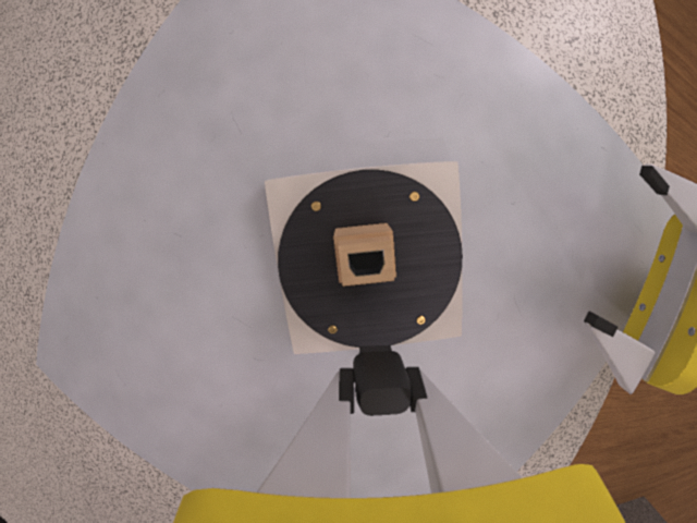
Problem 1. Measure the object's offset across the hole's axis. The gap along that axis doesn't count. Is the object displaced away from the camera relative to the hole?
Yes
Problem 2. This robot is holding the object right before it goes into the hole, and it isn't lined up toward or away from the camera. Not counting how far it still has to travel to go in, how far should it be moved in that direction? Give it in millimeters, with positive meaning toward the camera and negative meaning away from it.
+42 mm
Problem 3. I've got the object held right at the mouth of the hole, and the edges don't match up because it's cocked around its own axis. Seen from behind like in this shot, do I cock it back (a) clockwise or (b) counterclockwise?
b
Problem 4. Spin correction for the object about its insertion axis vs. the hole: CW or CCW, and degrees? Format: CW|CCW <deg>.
CCW 6
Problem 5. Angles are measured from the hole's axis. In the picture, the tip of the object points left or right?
left
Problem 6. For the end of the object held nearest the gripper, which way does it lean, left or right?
right
